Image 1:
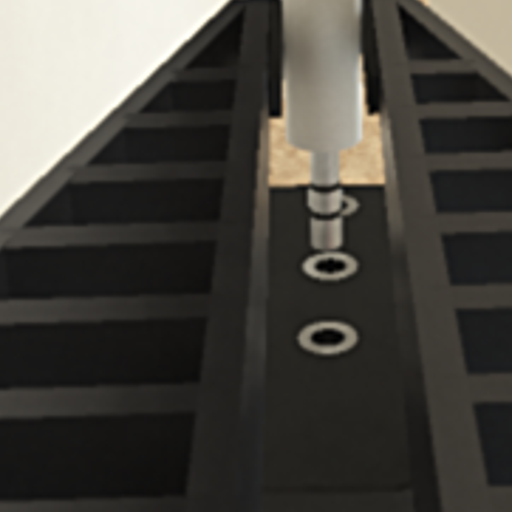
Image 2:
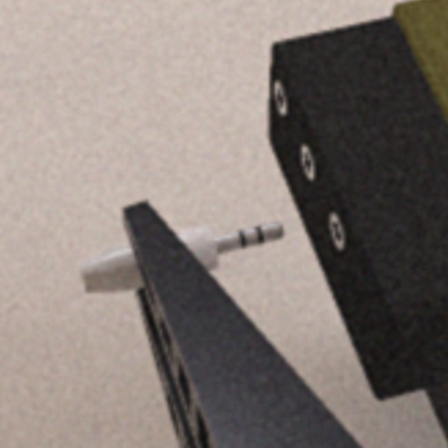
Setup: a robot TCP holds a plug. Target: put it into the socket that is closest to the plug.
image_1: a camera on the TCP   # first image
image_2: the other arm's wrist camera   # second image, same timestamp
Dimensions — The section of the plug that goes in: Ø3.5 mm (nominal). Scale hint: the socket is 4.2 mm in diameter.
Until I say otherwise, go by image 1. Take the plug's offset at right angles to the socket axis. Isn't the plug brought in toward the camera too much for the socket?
No
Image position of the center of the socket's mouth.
[328, 337]
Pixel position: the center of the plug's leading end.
[326, 246]
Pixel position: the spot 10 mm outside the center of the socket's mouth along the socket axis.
[325, 261]
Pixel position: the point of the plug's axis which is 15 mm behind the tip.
[323, 128]
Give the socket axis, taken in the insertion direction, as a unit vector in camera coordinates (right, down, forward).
[0.03, 0.96, 0.29]
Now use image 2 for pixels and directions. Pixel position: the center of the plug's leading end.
[282, 229]
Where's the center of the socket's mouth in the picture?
[337, 231]
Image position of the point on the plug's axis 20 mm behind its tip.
[182, 254]
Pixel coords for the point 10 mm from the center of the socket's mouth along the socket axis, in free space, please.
[287, 243]
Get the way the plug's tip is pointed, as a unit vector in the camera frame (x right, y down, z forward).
[0.95, -0.25, 0.18]
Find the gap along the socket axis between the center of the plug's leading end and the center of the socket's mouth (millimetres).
10
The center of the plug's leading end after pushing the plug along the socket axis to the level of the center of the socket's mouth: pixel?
[331, 217]
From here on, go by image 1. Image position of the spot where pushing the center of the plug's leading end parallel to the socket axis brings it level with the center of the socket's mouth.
[328, 322]
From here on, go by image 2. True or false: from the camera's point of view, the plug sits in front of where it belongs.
False
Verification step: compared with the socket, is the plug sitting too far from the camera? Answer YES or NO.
YES
